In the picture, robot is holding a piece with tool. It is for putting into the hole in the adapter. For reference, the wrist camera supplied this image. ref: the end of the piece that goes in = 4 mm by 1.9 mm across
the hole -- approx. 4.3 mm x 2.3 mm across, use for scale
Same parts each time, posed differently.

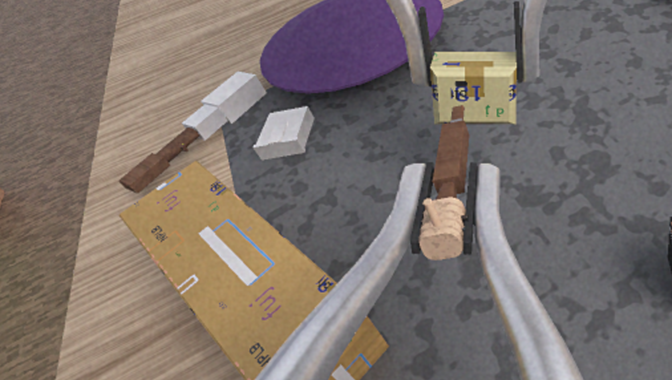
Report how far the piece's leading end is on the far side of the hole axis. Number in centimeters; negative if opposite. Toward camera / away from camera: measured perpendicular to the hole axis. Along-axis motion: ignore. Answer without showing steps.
0.32
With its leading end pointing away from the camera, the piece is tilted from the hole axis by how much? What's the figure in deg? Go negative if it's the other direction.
-3
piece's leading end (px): (458,108)

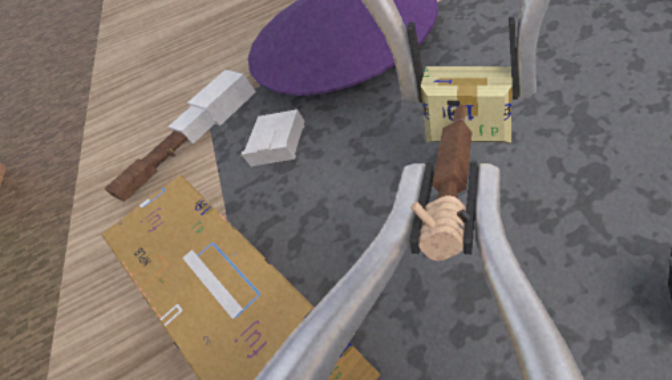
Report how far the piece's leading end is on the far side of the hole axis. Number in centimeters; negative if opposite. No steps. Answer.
0.14
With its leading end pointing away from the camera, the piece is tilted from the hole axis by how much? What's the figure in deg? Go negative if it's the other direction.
0
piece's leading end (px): (460,108)

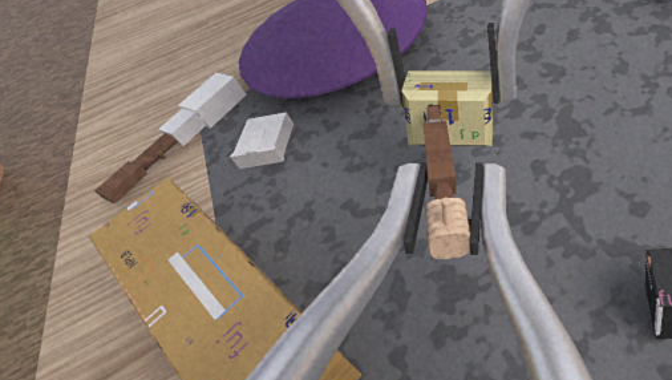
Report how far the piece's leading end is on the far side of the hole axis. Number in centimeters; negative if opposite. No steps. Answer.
-0.11
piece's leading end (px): (432,108)

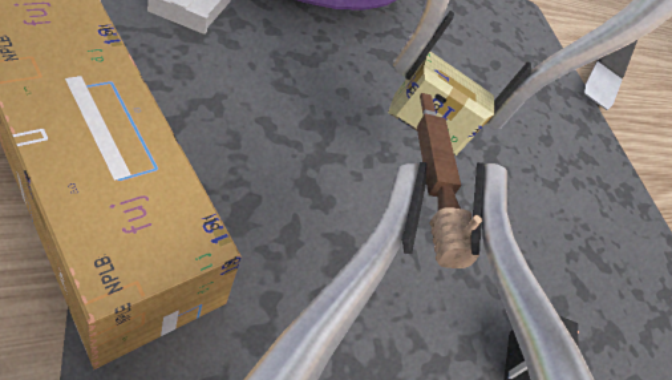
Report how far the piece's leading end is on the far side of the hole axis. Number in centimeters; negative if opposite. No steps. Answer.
-0.47
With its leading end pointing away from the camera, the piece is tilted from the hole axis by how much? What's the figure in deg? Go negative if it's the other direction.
-9
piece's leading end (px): (425,95)

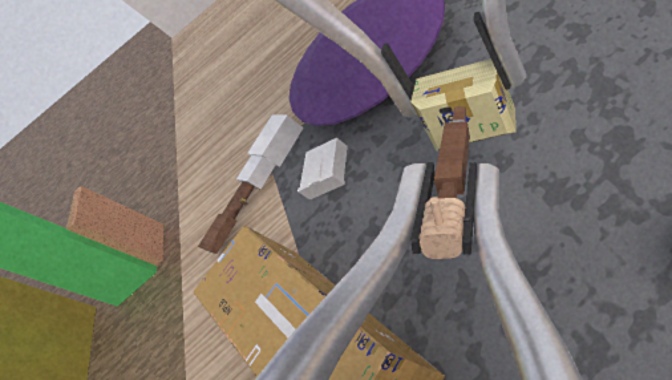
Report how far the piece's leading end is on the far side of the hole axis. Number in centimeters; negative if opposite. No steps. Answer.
-0.16
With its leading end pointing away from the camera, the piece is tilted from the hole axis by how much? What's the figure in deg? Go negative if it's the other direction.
4
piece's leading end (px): (460,108)
